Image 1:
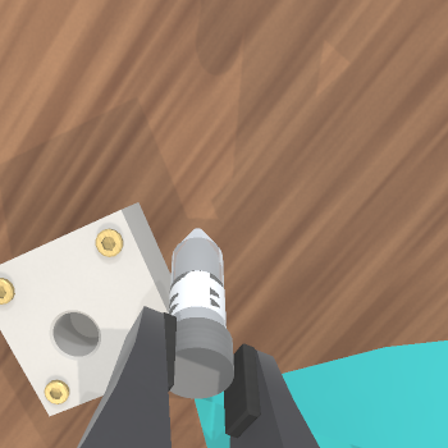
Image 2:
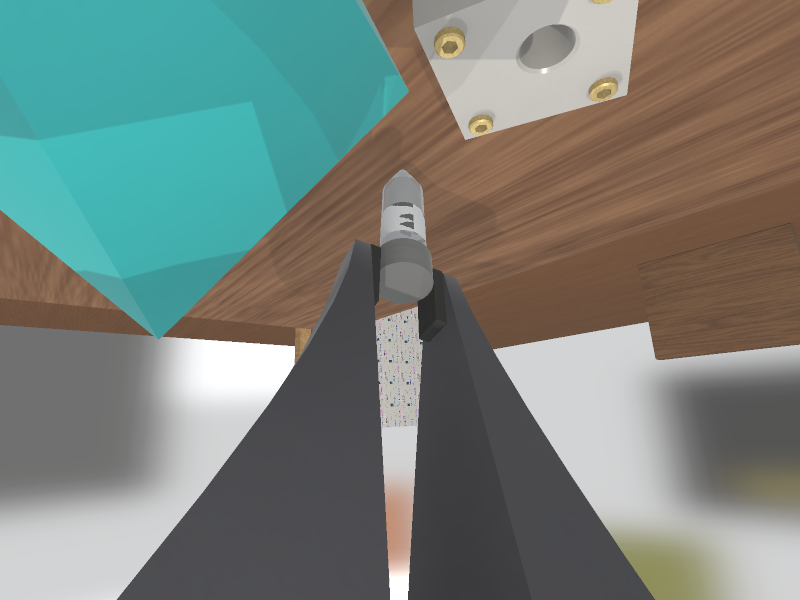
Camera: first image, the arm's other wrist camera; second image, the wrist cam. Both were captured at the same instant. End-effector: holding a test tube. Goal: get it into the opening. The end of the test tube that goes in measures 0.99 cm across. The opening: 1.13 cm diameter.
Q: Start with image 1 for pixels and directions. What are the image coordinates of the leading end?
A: (197,233)
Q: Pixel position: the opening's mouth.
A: (75,335)
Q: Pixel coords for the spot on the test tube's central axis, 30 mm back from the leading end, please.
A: (196,333)
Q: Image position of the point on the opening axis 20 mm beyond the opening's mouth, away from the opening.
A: (51,362)
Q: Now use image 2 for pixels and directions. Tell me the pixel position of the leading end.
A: (402,173)
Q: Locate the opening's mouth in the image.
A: (547,50)
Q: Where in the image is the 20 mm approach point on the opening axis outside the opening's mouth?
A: (560,133)
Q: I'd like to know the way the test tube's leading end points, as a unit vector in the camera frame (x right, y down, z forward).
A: [0.00, -0.75, 0.67]
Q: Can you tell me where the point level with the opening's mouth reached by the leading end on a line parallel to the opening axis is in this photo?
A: (400,133)
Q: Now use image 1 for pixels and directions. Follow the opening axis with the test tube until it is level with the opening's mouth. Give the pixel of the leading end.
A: (199,227)
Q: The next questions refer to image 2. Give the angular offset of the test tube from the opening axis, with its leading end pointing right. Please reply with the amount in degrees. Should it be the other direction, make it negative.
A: -3
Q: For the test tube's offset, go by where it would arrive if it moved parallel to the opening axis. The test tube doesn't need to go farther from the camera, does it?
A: No, it doesn't.
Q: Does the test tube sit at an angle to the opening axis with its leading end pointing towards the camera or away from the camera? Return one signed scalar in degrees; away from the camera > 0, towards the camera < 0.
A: 27
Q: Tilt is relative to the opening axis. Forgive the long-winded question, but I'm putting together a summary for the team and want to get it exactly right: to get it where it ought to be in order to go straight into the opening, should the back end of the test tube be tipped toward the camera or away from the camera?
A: Away
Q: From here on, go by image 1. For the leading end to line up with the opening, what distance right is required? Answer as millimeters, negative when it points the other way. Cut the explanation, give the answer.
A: -31
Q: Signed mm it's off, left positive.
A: -31 mm
